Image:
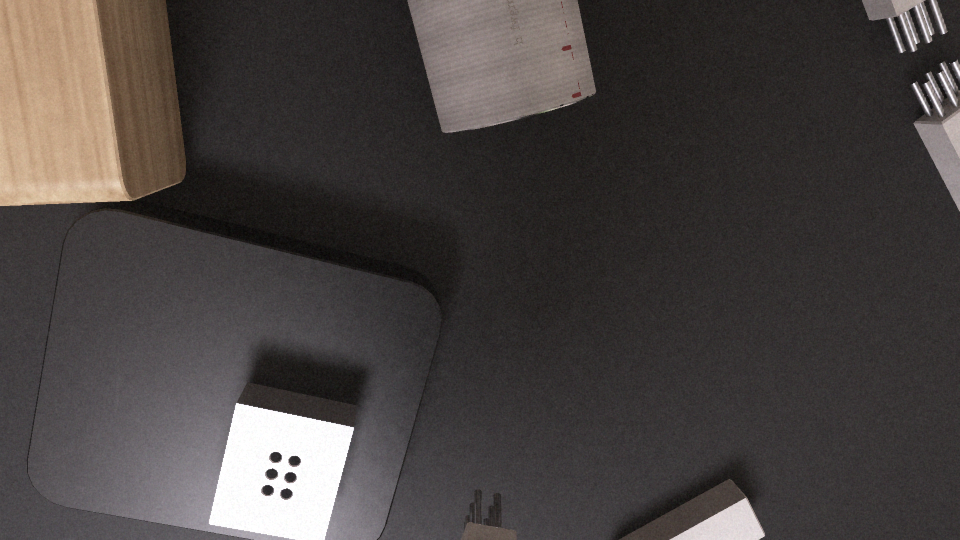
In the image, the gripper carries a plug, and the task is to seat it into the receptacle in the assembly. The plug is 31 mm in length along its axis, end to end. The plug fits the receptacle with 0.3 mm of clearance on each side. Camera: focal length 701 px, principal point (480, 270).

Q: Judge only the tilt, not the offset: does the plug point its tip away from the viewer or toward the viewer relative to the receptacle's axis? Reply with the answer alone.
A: Toward
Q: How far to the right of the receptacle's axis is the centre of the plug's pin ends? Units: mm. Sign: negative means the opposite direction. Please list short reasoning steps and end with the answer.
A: Tip at (482, 506), receptacle at (281, 476)
Gap along the axis ≈ 7.2 mm
Pushed straight in, it lands at (476, 477)
Its miss has a component of 195.5 px to the right
Scale that way ≈ 7.26 px/mm
Offset = 195.5 / 7.26 = 26.9 mm
Answer: 26.9
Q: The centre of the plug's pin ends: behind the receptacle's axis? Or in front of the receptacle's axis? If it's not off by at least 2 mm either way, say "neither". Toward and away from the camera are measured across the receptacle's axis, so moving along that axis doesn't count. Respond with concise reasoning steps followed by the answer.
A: Tip at (482, 506), receptacle at (281, 476)
Gap along the axis ≈ 7.2 mm
Pushed straight in, it lands at (476, 477)
Its miss has a component of 1.0 px away from the viewer
Scale that way ≈ 6.51 px/mm
Offset = 1.0 / 6.51 = 0.2 mm
Answer: neither
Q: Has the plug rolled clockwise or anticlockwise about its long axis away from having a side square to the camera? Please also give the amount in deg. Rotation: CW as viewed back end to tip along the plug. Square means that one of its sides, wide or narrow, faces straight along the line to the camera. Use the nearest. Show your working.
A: Across its tip, its midline runs from (470, 504) to (494, 508)
Square to the camera, that would run from (470, 506) to (494, 506)
So it's rolled about 15° clockwise
Answer: 15 degrees clockwise
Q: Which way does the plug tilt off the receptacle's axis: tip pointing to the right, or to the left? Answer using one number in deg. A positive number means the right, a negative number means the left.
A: 5
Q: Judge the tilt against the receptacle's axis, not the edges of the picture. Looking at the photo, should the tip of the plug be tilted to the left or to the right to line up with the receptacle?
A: To the left.
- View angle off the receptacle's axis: 31 degrees
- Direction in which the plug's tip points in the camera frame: [0.00, -0.52, 0.85]
